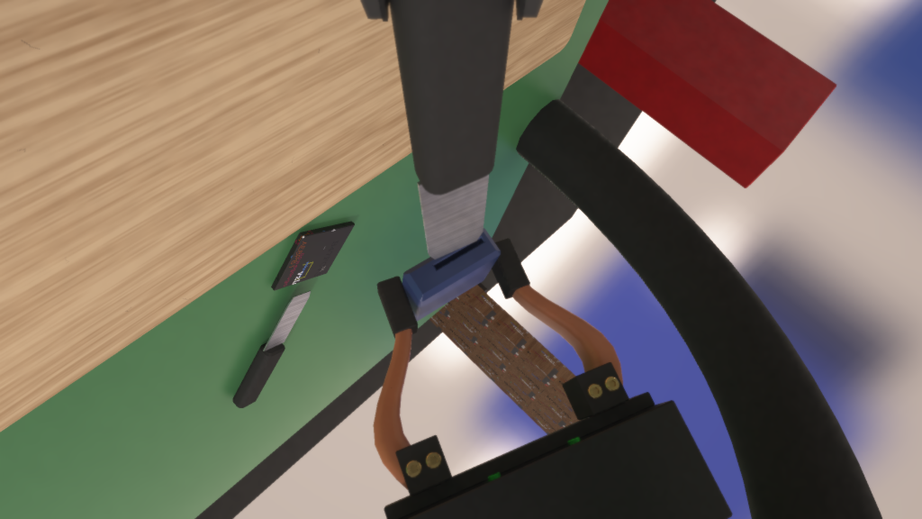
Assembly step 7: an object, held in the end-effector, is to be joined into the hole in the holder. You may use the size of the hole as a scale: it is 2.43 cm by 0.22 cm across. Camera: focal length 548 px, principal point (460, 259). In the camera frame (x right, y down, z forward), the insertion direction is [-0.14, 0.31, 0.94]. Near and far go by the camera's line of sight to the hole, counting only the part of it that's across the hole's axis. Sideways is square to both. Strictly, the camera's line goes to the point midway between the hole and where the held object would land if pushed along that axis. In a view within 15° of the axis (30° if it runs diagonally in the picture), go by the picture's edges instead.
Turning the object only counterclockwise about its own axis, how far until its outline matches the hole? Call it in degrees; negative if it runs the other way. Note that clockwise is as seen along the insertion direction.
8

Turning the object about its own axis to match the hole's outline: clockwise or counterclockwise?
counterclockwise

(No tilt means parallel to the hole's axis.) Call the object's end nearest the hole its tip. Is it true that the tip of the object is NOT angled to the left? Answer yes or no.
yes

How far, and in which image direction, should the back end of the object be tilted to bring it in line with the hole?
8° to the right

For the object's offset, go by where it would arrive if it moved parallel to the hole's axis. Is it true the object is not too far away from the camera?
Yes

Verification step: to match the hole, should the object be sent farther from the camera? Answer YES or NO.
YES

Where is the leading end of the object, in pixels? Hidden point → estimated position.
(455, 249)

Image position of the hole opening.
(459, 253)

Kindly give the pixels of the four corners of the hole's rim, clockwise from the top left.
(433, 265), (481, 237), (484, 241), (436, 269)

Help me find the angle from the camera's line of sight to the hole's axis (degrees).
21

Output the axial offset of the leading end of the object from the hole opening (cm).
0.88

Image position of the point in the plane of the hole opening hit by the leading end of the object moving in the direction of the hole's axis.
(453, 256)
